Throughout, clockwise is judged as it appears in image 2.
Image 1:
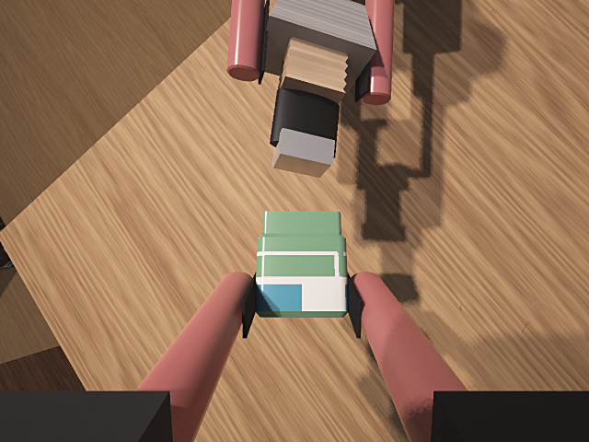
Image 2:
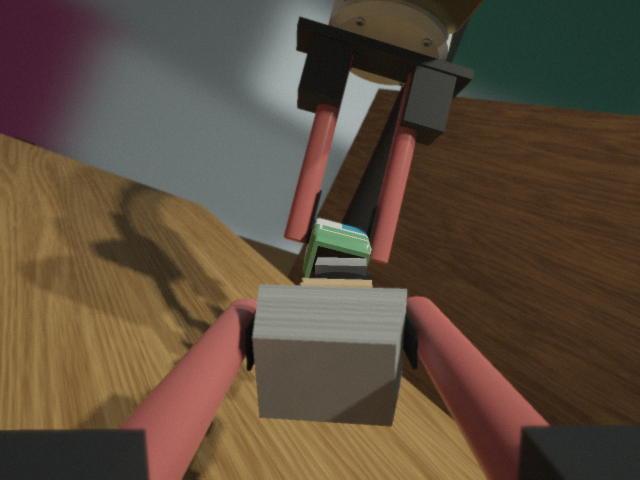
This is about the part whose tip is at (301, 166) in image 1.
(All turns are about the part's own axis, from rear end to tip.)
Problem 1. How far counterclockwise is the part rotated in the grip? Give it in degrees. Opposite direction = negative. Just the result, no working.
0
